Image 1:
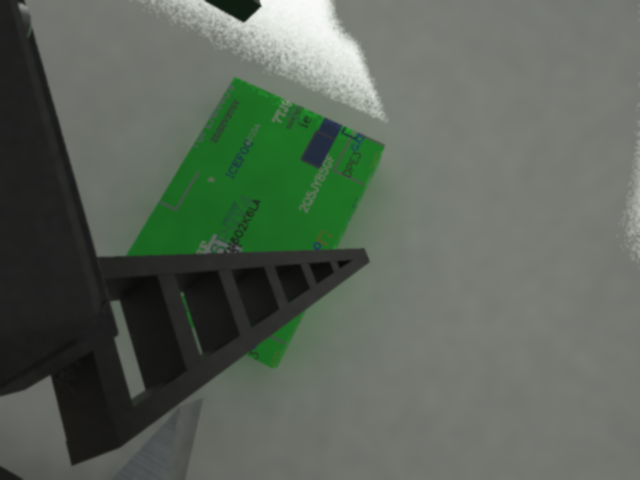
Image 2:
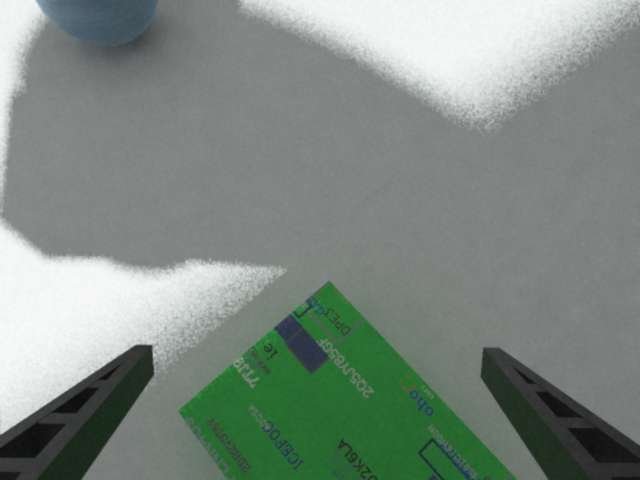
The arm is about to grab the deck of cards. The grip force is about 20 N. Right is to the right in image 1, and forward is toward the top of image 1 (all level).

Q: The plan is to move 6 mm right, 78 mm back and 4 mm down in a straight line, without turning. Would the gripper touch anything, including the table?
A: No.
